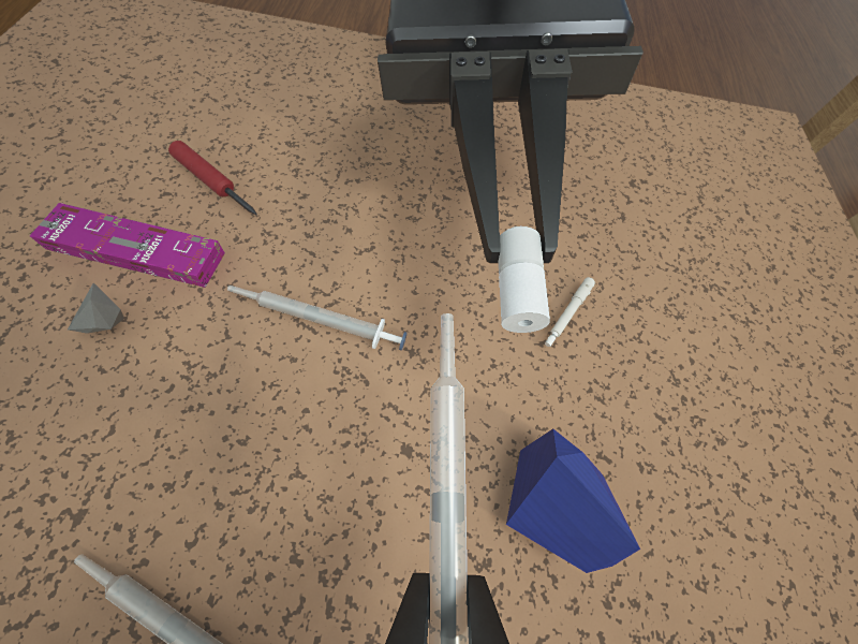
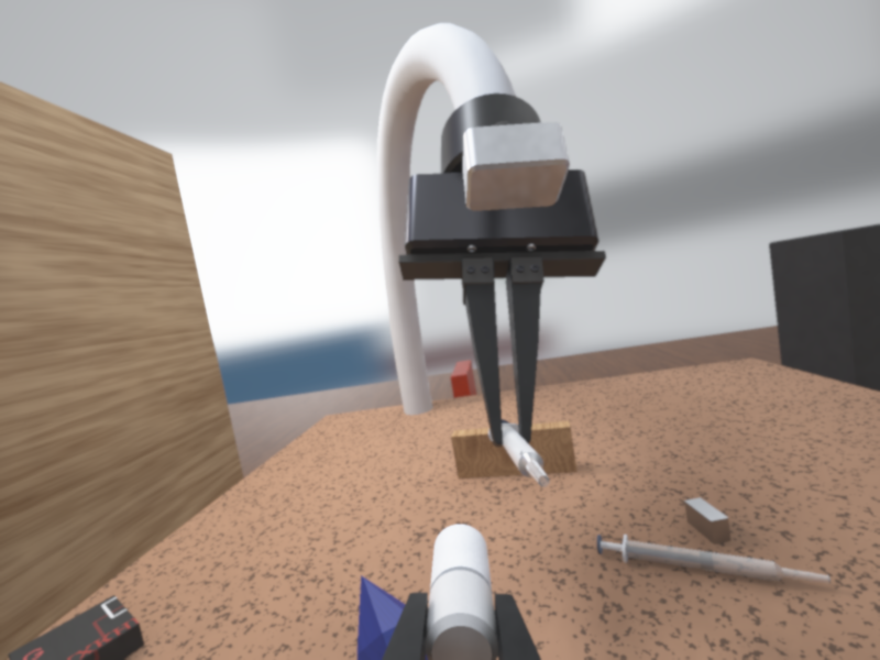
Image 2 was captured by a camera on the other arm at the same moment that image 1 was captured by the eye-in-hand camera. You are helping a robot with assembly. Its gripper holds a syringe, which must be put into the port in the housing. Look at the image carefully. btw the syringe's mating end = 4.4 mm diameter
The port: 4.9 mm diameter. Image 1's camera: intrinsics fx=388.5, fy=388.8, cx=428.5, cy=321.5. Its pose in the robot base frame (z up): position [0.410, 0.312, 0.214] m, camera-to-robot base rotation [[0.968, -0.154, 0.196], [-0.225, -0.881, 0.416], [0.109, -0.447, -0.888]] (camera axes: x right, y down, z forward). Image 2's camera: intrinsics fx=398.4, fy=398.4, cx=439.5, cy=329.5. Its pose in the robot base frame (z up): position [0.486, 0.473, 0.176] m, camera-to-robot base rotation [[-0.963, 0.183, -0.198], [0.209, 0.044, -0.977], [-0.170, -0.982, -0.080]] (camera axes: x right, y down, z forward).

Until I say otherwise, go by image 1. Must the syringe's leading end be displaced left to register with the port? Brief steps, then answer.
Tip at (447, 315), port at (525, 323)
Gap along the axis ≈ 6.6 mm
Pushed straight in, it lands at (447, 295)
Its miss has a component of 76.6 px left
Scale that way ≈ 3.16 px/mm
Offset = 76.6 / 3.16 = 24.2 mm
Final answer: No
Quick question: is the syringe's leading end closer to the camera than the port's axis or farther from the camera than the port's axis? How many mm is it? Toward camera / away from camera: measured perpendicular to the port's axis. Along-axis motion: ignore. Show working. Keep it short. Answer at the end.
Image 1: tip at (447, 315), port at (525, 323)
Image 2: tip at (543, 481), port at (460, 549)
Let g be the gap along the axis, d the offset away from image 1's camera, and s the offset to the right in image 1
s ≈ -24.2 mm
In image 1 it looks -4.1 mm out along the axis: 0.91 g + 0.42 d + 0.04 s = -4.1
In image 2 it looks 19.3 mm out along the axis: 0.54 g - 0.84 d + 0.09 s = 19.3
Solving: g = 6.4 mm, d = -21.4 mm
Final answer: Closer, 21.4 mm
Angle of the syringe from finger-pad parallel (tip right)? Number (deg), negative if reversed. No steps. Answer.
-1
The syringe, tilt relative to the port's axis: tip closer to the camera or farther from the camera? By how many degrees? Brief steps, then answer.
If it were straight, the syringe would be seen about 63° from end-on
It's seen about 73° from end-on
Its rear end leans 73 - 63 = 10° farther from the camera, so its tip points closer to the camera
Final answer: Closer, 10°
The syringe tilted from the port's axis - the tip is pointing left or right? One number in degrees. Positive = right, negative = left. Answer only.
0
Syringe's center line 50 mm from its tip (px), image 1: (447, 501)
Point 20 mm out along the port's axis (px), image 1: (530, 380)
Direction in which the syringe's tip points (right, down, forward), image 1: [0.01, -0.96, 0.28]
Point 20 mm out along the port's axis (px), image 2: (460, 515)
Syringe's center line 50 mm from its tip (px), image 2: (518, 448)
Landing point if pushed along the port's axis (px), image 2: (548, 490)
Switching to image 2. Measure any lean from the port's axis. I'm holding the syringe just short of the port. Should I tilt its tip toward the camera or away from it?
Away from the camera.
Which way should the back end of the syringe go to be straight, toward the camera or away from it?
Toward the camera, by 9°.
